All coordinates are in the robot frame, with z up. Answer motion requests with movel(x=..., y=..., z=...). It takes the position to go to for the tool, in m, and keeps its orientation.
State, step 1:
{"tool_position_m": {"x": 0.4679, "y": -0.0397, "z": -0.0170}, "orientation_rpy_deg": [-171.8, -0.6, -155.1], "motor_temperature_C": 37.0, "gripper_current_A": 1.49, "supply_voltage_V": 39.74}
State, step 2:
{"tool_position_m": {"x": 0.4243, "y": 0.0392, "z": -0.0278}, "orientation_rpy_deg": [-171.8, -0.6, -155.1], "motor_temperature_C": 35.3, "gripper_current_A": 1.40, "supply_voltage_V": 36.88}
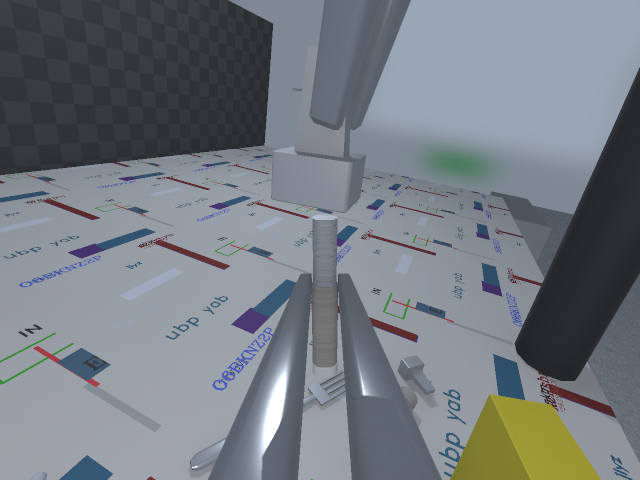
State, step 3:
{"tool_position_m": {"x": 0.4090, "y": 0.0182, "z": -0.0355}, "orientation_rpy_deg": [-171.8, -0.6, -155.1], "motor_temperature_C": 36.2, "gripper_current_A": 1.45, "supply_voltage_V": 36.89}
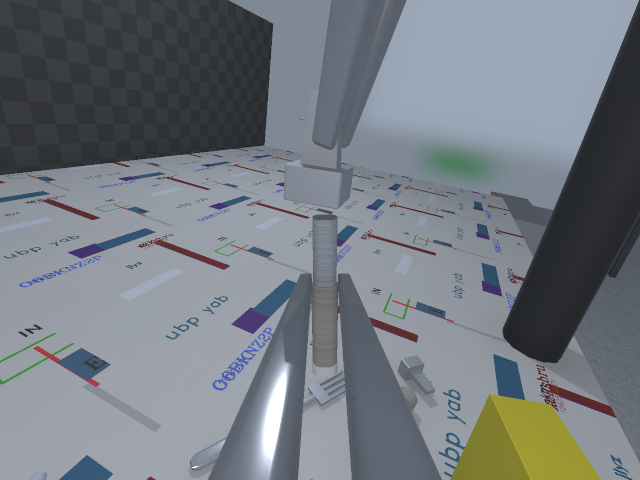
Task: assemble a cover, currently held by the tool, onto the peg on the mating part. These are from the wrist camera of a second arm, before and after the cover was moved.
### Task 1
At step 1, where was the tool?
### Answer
{"x": 0.4679, "y": -0.0397, "z": -0.0170}
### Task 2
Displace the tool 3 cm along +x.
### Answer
movel(x=0.4390, y=0.0182, z=-0.0355)
